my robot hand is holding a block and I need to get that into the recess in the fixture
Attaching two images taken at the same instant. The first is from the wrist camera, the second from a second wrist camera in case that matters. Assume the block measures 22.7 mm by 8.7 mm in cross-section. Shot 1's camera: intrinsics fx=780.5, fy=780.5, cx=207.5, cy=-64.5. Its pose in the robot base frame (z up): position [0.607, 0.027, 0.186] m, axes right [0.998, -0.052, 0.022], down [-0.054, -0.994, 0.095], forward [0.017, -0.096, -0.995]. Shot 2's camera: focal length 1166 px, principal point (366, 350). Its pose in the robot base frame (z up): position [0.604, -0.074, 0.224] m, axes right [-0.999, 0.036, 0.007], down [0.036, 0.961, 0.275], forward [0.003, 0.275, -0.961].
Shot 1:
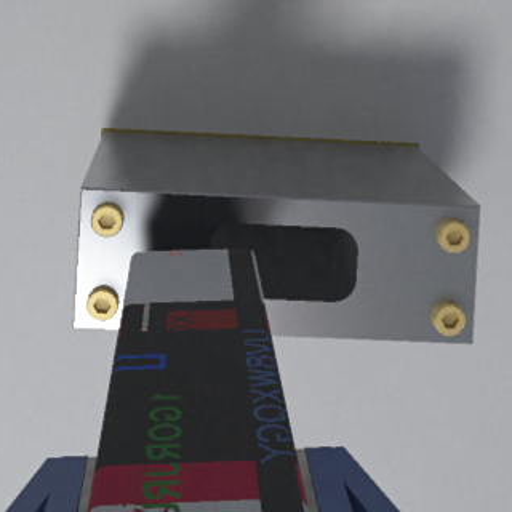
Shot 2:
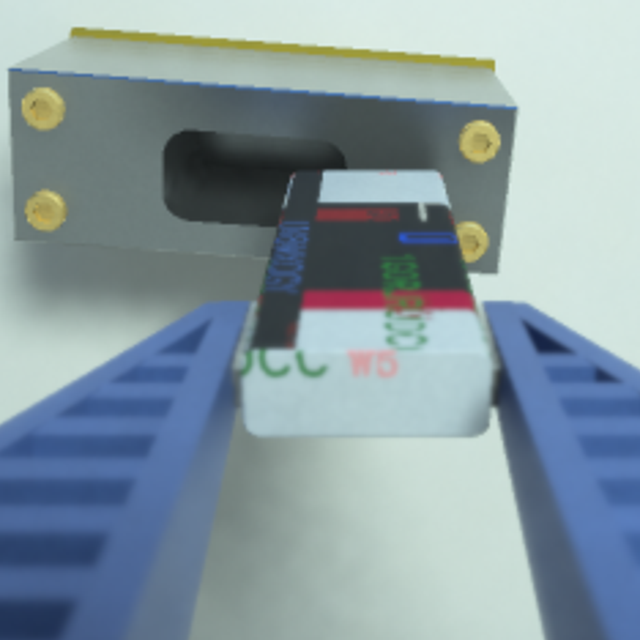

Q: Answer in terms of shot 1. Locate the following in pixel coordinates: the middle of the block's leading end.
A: (193, 273)

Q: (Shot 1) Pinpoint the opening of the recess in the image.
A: (283, 262)

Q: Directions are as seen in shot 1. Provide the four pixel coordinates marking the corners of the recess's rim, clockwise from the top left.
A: (211, 221), (359, 228), (355, 303), (207, 296)

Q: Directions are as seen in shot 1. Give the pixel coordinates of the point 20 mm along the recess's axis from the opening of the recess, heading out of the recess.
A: (298, 313)

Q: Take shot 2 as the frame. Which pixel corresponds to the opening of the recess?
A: (254, 181)

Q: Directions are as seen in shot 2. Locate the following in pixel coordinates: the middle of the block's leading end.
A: (366, 199)

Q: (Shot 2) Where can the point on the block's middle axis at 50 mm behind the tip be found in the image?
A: (366, 308)

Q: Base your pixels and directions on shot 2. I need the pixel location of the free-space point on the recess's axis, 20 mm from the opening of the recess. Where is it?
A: (241, 214)

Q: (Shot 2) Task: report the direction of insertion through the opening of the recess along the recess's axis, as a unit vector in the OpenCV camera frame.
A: [0.00, -0.36, 0.93]

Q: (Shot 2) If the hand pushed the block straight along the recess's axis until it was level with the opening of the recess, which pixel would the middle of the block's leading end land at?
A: (366, 189)

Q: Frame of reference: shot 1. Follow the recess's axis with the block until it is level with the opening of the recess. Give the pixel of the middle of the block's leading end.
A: (192, 258)

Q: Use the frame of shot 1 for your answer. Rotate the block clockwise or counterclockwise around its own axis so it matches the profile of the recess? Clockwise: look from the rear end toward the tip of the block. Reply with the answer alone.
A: Clockwise

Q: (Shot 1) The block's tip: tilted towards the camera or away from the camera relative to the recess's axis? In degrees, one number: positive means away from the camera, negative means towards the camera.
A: 0

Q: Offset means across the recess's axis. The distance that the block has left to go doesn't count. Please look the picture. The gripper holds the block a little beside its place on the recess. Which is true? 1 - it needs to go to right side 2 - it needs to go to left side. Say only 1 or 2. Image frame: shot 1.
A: 1

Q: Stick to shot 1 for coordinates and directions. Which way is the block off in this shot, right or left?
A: It's off to the left.

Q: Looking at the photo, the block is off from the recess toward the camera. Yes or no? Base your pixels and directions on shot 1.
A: Yes

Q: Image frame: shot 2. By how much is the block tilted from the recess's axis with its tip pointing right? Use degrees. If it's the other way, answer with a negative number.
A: 0
